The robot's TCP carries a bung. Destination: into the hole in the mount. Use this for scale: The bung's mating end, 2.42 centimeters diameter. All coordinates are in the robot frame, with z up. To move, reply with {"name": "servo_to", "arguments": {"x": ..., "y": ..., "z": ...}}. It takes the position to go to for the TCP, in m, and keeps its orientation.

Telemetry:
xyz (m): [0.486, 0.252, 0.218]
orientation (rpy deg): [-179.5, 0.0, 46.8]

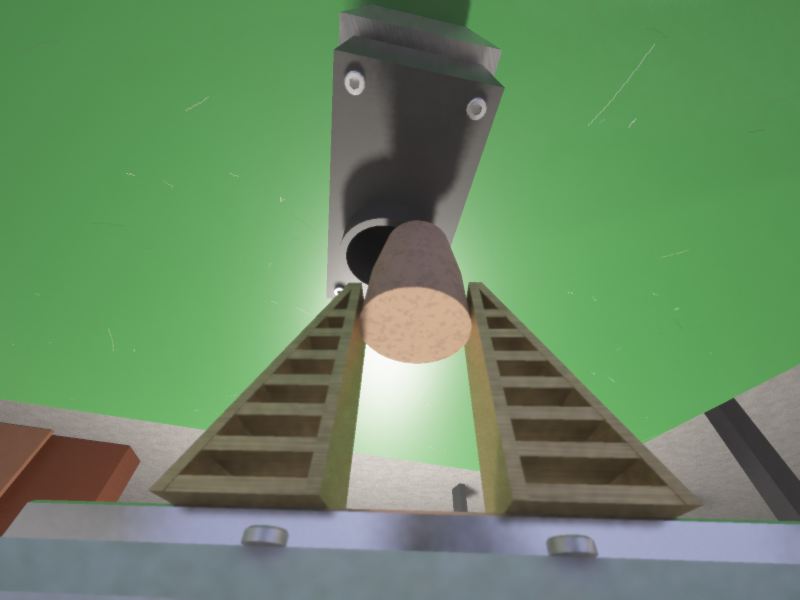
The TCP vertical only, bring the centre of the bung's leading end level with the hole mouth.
{"name": "servo_to", "arguments": {"x": 0.486, "y": 0.252, "z": 0.216}}
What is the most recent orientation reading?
[-179.5, 0.0, 46.8]
